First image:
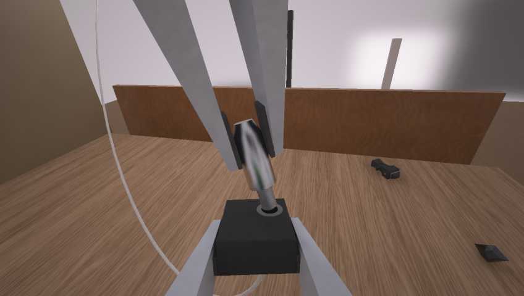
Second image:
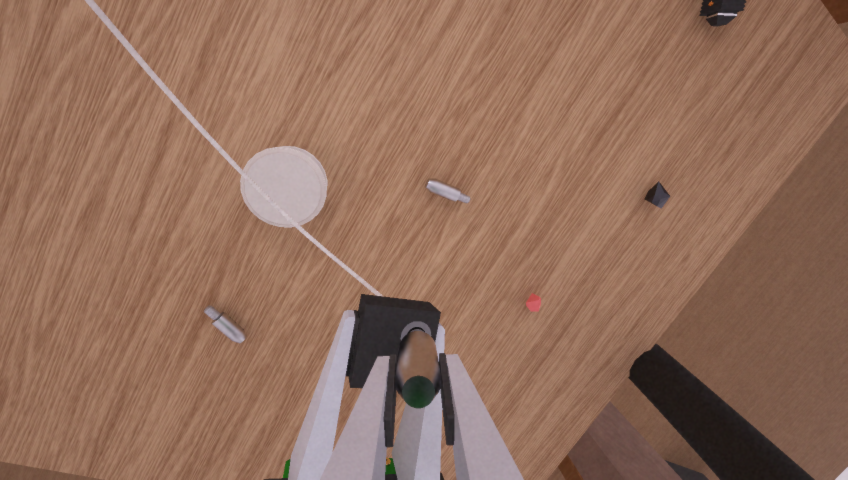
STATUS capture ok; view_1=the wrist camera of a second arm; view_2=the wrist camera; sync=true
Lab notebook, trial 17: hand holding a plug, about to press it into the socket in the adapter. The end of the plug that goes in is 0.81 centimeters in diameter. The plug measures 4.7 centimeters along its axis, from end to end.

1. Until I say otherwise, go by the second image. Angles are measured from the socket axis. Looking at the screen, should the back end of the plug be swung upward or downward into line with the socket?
downward
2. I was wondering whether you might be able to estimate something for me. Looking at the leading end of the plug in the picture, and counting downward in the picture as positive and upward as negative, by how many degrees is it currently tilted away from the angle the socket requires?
+4°
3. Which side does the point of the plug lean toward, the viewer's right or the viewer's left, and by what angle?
The viewer's right, 15°
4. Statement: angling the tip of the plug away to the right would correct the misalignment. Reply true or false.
false
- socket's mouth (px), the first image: (269, 209)
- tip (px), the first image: (270, 207)
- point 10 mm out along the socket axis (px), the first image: (269, 191)
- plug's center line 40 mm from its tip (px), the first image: (247, 135)
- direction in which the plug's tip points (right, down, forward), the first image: [0.29, 0.94, 0.20]
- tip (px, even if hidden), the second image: (417, 337)
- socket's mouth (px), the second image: (416, 336)
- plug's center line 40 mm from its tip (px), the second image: (418, 380)
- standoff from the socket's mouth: 0.9 mm
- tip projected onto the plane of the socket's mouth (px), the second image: (416, 336)
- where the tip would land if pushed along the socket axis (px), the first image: (270, 209)
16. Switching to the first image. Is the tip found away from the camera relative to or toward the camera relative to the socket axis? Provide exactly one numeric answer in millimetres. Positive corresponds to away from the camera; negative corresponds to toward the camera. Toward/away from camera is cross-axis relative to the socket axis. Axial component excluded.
0.1
